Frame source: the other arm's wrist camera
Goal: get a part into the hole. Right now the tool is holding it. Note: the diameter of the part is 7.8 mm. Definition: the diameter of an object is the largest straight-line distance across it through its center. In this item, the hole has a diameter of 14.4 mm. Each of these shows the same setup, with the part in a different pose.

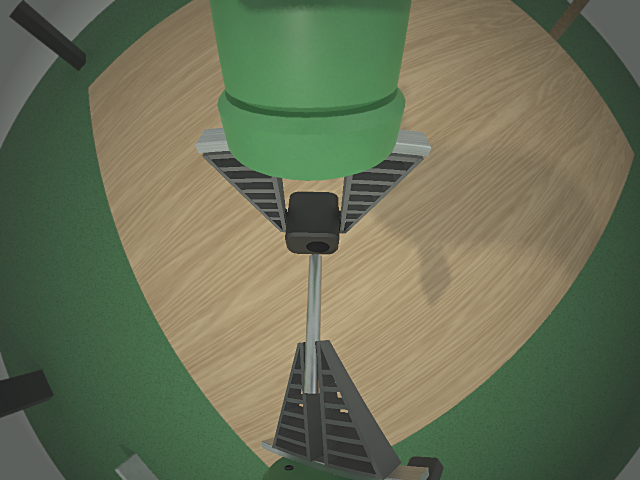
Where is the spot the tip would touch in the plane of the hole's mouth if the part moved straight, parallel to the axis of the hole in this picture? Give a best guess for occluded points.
(315, 247)

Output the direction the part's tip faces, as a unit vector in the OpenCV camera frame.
[0.02, -0.87, 0.50]

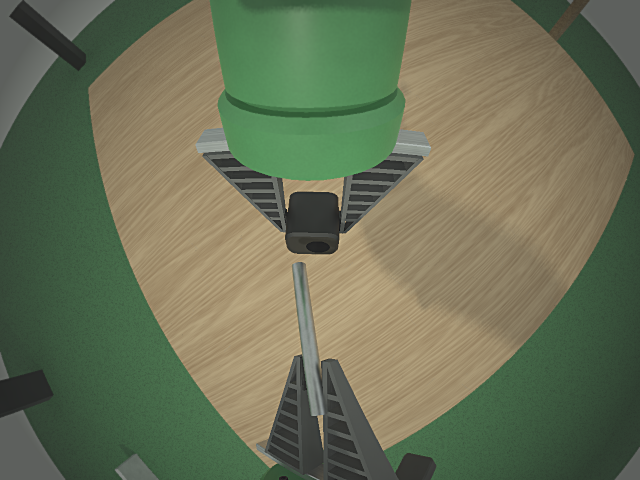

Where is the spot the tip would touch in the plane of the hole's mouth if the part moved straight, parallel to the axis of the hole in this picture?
(300, 239)

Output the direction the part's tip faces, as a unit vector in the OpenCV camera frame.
[-0.15, -0.81, 0.57]

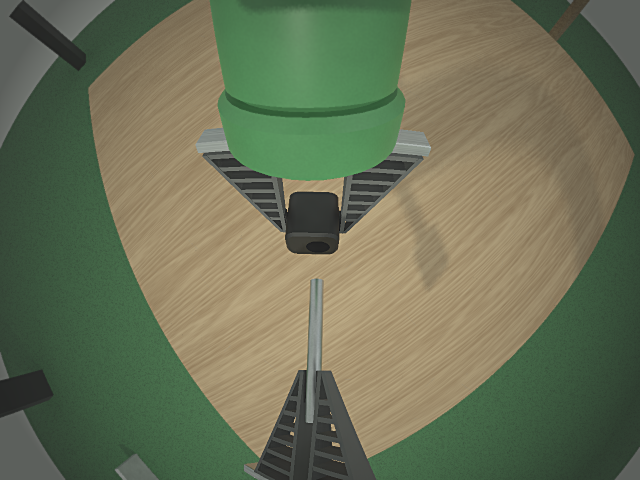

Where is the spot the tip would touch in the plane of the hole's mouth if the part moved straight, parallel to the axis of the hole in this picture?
(317, 247)

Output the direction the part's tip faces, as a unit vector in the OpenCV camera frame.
[0.02, -0.87, 0.50]

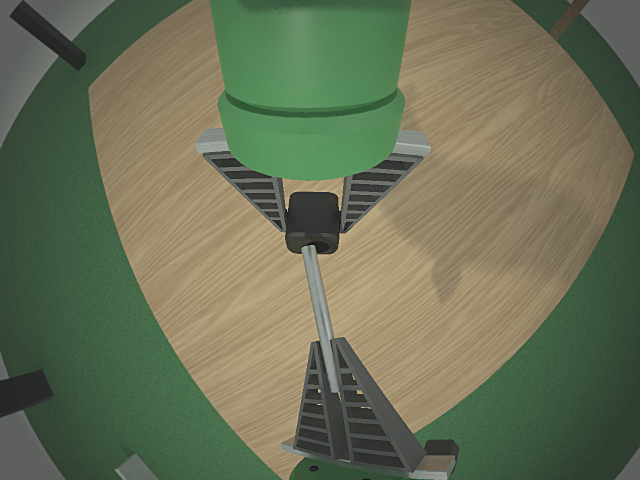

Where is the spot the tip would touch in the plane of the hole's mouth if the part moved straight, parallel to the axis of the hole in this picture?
(308, 234)

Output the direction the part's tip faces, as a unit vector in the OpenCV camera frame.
[-0.20, -0.93, 0.30]
